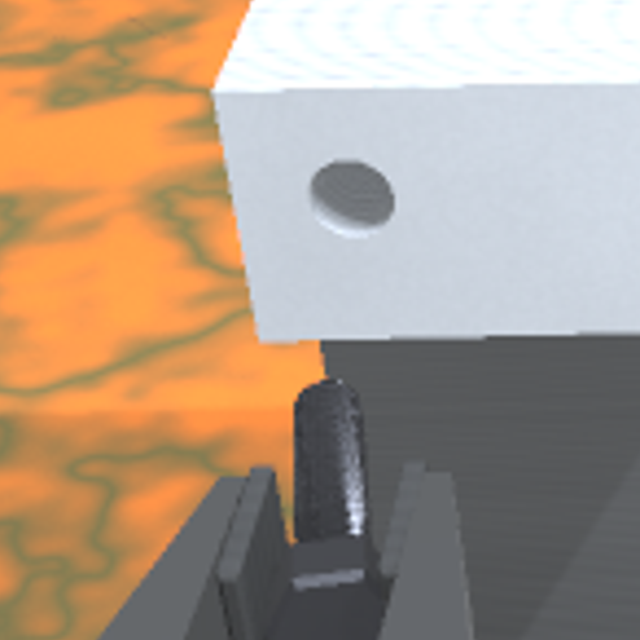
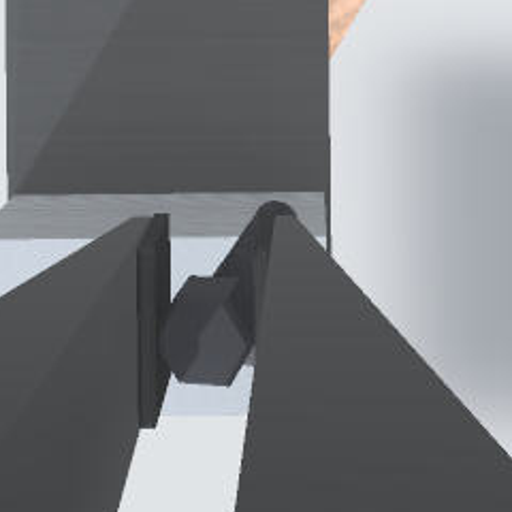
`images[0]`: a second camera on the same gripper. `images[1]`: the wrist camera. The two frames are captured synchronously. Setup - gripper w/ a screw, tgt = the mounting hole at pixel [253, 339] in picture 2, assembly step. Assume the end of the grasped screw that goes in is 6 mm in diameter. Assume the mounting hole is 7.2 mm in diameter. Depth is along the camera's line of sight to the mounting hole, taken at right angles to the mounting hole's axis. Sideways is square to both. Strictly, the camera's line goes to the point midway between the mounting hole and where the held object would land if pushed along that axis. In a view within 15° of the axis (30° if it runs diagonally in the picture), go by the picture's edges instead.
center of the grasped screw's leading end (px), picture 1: [327, 408]
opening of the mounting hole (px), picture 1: [351, 198]
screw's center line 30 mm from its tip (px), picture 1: [335, 593]
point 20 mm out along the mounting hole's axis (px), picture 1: [311, 323]
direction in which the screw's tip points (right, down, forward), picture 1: [-0.20, -0.49, 0.85]
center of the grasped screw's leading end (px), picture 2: [277, 222]
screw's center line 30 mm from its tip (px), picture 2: [215, 320]
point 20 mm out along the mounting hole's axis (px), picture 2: [245, 401]
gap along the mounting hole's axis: 6 mm
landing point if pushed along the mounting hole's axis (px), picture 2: [278, 210]
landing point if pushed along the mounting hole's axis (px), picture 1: [338, 373]

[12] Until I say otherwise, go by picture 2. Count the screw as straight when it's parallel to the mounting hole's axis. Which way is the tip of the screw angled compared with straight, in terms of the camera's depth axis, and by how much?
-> Toward the camera, 6°

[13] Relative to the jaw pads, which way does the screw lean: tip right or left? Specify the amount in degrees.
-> right, 11 deg

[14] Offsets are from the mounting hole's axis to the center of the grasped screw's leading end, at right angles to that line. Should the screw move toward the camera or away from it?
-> away

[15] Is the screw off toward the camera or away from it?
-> toward

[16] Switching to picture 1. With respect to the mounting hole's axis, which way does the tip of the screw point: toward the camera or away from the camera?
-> away

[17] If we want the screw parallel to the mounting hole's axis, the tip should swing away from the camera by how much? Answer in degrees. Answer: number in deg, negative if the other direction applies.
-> -9
